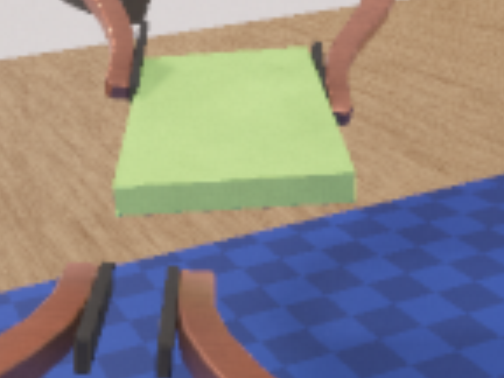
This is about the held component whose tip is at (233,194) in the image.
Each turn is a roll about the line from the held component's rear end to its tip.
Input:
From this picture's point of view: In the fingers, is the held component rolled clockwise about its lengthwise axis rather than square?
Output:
no

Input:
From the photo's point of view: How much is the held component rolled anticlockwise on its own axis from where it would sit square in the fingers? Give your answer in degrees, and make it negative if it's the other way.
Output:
11
